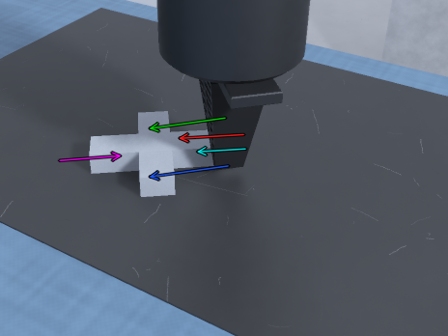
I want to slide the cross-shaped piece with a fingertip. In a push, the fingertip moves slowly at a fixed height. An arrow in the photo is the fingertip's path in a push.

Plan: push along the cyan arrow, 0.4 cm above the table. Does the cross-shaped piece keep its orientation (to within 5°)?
Yes.
